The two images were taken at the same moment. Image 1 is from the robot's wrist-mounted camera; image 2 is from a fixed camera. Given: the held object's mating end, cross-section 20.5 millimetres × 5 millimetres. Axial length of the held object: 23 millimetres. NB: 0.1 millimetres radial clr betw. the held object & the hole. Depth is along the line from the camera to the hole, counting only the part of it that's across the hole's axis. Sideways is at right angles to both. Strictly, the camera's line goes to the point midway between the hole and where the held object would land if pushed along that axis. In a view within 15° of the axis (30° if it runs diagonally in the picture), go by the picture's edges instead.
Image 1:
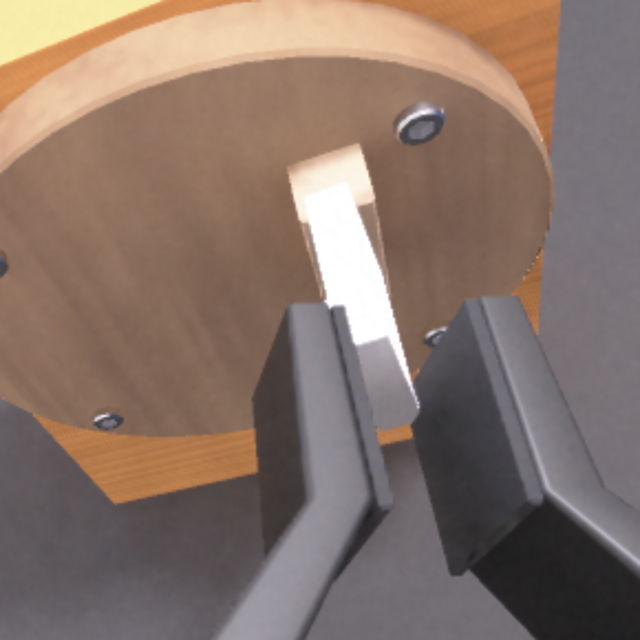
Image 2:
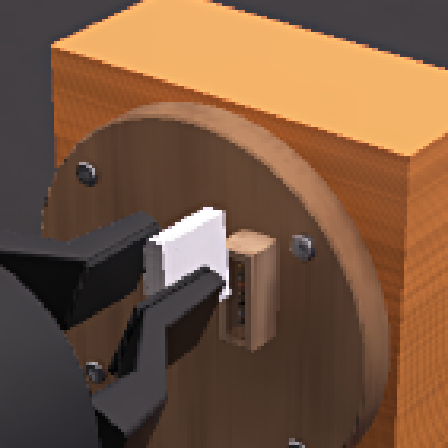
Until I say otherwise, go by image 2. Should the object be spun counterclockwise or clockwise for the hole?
Clockwise
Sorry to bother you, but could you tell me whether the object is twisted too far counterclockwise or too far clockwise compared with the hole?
Counterclockwise
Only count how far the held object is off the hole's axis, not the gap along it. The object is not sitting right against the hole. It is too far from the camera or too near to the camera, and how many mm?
Too near to the camera, by 10.2 mm.
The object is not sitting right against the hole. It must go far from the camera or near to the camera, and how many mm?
Far from the camera, by 10.2 mm.
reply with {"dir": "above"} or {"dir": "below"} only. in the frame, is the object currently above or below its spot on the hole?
{"dir": "above"}
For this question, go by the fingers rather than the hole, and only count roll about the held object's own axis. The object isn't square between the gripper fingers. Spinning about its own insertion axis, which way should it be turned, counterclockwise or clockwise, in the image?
clockwise
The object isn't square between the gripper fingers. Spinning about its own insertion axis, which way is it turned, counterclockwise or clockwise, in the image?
counterclockwise
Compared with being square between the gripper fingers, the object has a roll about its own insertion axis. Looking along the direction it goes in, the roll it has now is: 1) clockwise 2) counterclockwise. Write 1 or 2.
2
